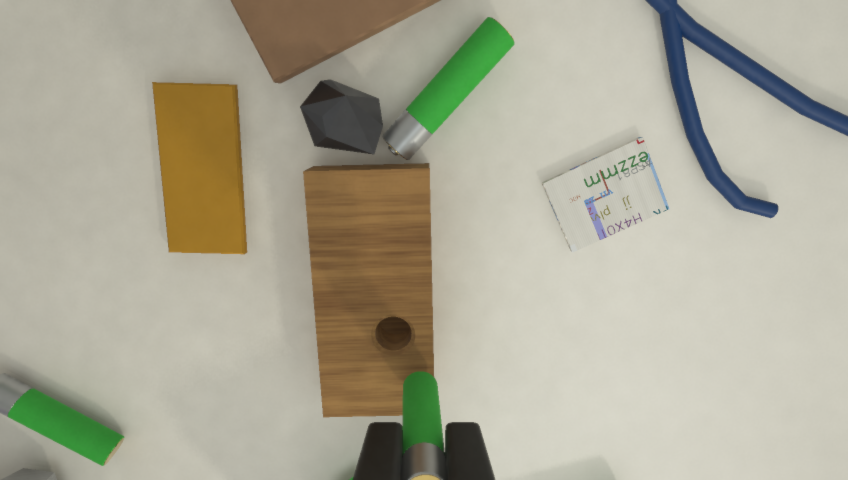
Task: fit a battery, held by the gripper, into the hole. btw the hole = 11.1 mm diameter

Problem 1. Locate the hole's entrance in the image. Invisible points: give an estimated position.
(393, 335)
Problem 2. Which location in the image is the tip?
(420, 386)
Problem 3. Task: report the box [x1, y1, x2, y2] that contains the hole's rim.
[374, 318, 411, 352]
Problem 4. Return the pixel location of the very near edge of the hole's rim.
(394, 318)
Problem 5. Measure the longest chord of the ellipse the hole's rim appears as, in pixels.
37 px
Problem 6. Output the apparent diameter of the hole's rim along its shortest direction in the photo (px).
34 px
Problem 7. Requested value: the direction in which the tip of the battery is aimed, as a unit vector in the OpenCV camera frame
[-0.03, -0.26, 0.96]
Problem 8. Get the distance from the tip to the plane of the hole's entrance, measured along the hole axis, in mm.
2.9 mm
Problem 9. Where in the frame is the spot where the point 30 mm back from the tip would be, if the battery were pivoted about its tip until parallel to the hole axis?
(419, 449)
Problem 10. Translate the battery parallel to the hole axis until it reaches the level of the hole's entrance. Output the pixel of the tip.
(420, 381)
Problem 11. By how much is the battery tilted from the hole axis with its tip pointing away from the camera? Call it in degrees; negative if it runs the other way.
-1
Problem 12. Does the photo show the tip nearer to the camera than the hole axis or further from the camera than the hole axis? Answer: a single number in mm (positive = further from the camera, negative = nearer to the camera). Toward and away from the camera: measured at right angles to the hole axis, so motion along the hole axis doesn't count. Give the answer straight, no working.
14.7
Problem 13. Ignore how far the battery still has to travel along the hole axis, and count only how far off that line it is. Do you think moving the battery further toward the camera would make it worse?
No
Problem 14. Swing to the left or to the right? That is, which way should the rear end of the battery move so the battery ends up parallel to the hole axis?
Left
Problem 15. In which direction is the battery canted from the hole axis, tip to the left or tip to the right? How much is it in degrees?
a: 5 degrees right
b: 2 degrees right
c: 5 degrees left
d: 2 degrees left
d
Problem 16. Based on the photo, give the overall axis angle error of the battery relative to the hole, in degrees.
2 degrees
